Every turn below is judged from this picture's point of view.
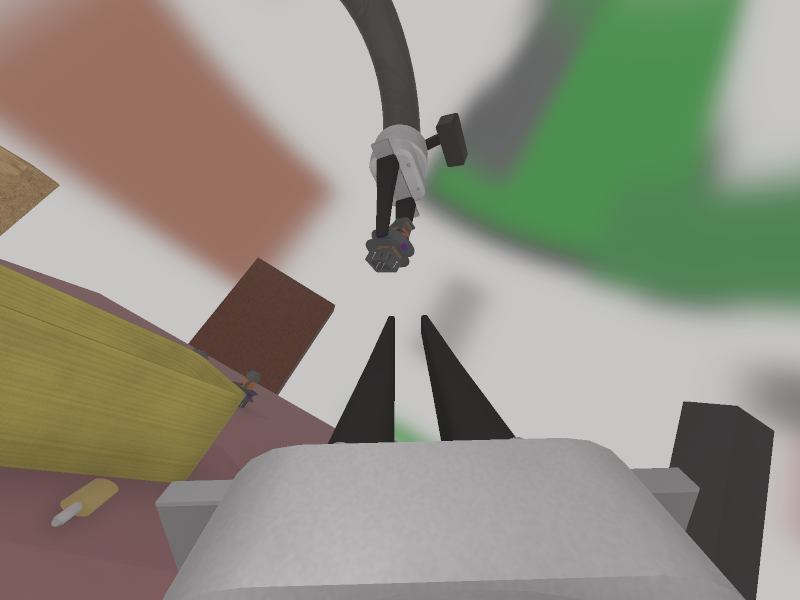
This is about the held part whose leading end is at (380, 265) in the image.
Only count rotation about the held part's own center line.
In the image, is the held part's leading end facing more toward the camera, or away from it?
toward
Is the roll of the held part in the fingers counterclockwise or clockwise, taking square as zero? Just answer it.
counterclockwise
